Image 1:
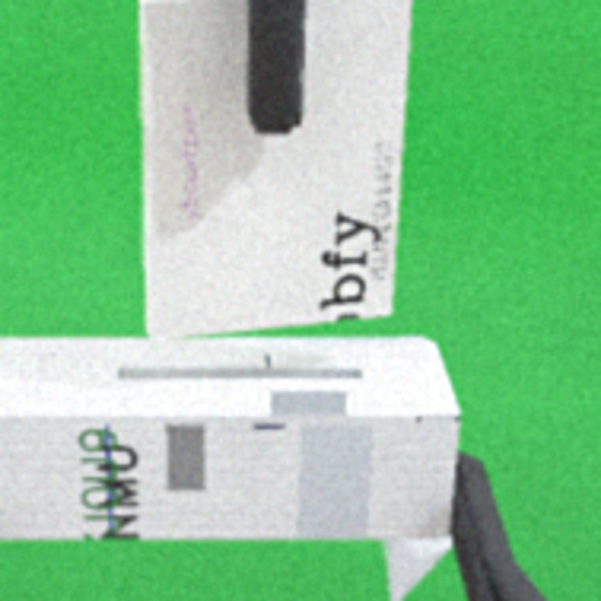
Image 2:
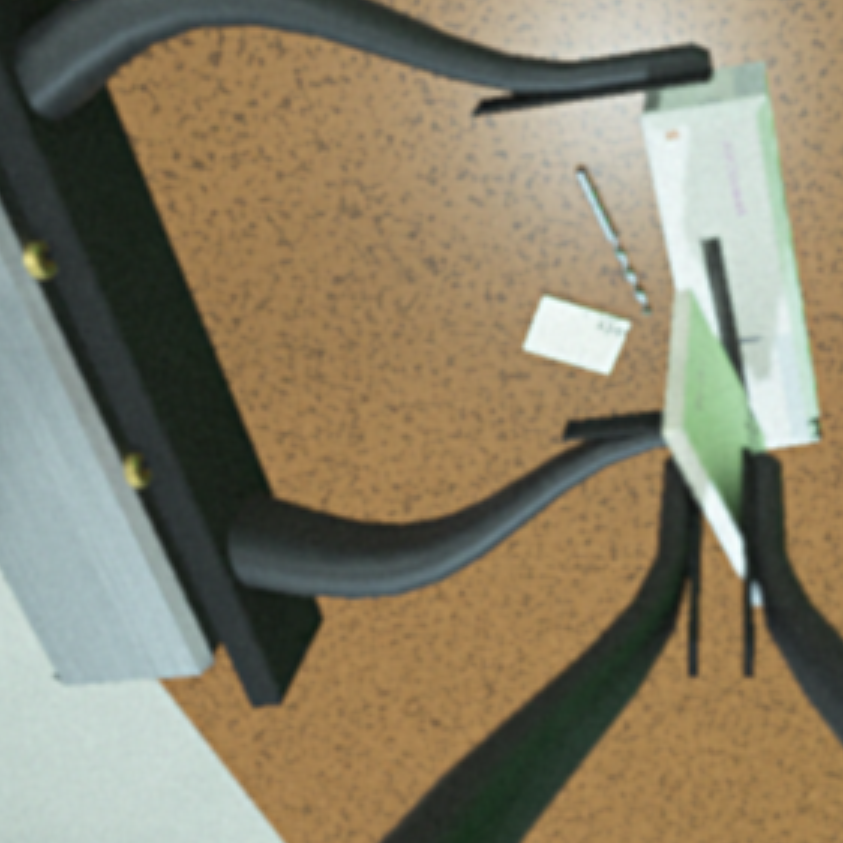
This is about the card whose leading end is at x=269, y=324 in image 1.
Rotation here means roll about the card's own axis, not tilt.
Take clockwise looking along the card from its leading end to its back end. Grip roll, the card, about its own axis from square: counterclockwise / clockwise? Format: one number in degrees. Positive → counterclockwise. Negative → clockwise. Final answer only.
-24
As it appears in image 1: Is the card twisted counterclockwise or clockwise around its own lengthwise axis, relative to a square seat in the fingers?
Counterclockwise
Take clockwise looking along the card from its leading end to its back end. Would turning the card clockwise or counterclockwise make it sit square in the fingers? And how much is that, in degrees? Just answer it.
24° counterclockwise
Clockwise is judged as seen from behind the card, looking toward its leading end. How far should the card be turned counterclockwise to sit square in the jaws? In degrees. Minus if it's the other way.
-24
